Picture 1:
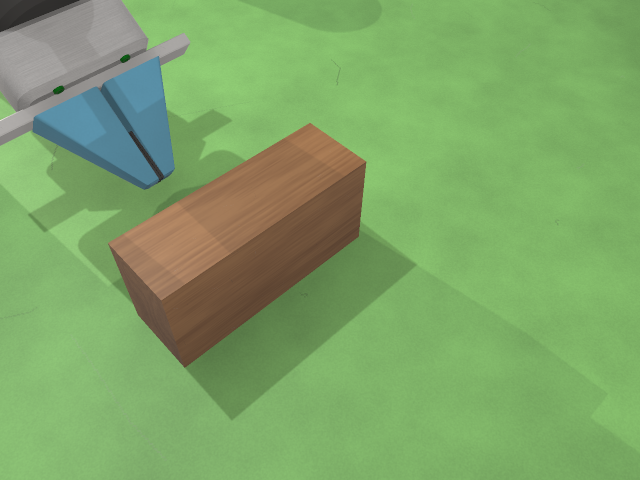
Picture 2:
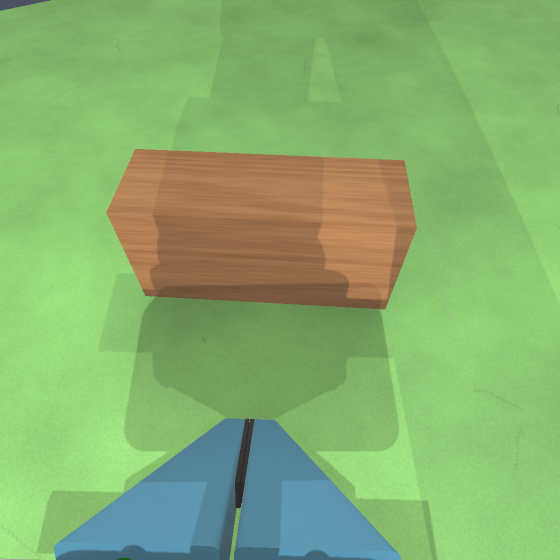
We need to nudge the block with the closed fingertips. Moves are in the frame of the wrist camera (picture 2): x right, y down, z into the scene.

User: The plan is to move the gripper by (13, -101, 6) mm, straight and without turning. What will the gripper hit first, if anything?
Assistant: The block

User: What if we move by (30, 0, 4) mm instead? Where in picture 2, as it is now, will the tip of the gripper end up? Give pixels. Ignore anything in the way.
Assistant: (345, 425)

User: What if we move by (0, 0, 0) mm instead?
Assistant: (249, 430)

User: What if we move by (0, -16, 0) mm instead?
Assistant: (250, 379)

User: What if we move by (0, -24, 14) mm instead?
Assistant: (253, 344)
